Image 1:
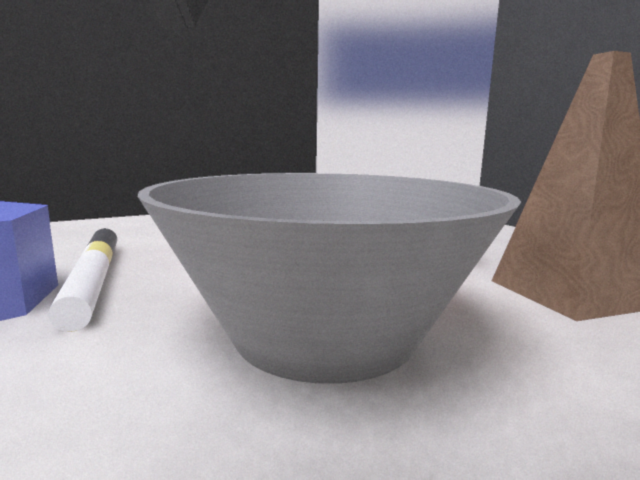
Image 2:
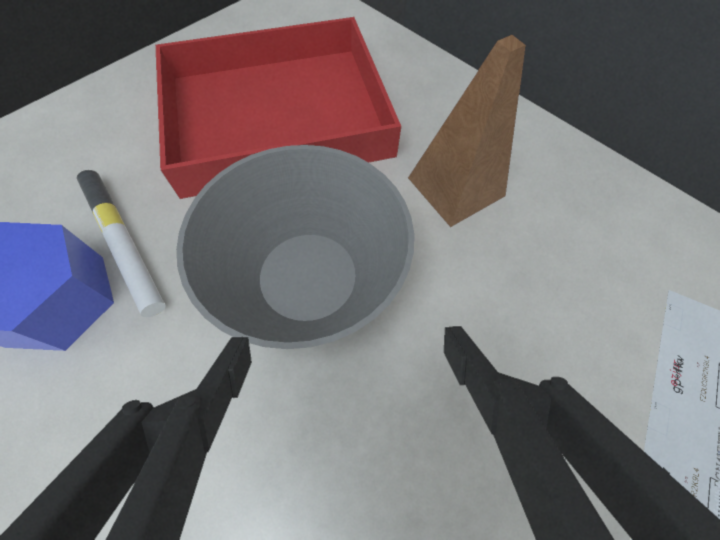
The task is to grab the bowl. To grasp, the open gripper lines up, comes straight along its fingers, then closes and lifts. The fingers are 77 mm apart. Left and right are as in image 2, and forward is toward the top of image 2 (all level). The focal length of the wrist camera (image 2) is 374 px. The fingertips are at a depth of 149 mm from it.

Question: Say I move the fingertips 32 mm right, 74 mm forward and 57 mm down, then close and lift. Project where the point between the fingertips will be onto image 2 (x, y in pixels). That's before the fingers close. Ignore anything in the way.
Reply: [402, 251]

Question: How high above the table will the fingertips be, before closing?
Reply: 50 mm

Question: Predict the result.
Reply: It swings in the fingers, since they grip too far from its center of mass.
